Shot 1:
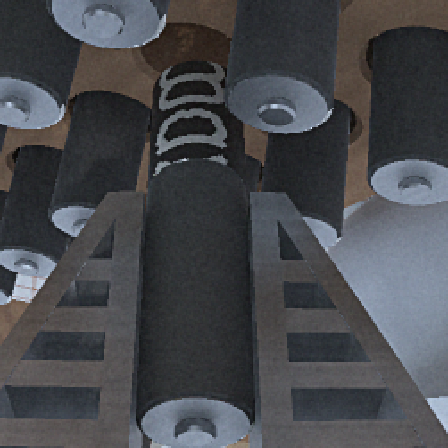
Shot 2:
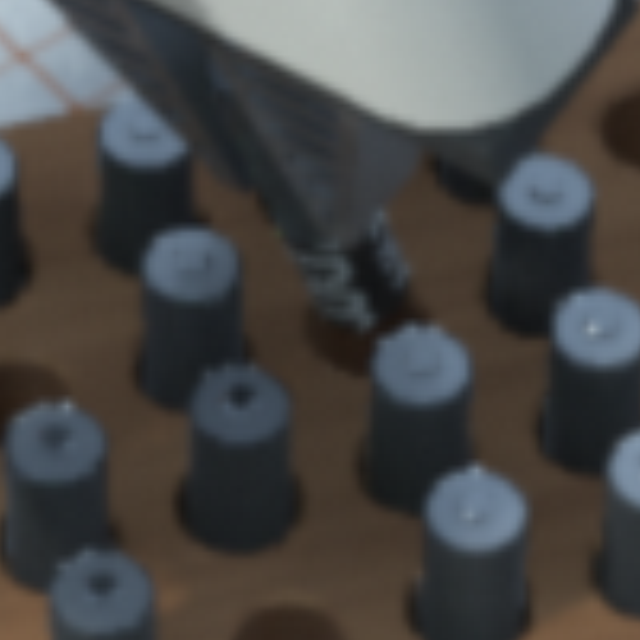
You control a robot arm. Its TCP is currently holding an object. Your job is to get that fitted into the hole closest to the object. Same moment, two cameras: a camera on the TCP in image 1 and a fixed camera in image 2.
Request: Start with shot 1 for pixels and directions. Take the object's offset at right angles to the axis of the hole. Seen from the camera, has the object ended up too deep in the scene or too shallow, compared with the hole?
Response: Too deep
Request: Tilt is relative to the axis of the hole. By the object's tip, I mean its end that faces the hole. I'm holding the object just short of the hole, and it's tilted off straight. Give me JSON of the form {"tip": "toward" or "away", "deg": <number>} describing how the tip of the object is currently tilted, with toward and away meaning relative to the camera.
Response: {"tip": "away", "deg": 16}
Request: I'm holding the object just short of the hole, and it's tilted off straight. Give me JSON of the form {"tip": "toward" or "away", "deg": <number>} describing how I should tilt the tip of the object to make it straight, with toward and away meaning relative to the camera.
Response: {"tip": "toward", "deg": 16}
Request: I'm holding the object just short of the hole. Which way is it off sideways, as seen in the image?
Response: Right.
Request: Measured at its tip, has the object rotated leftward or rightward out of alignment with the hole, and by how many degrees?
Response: Leftward, 6°
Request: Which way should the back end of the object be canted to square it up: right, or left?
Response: It should be canted left.
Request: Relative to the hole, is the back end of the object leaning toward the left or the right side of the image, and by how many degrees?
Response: Toward the right side, 6 degrees
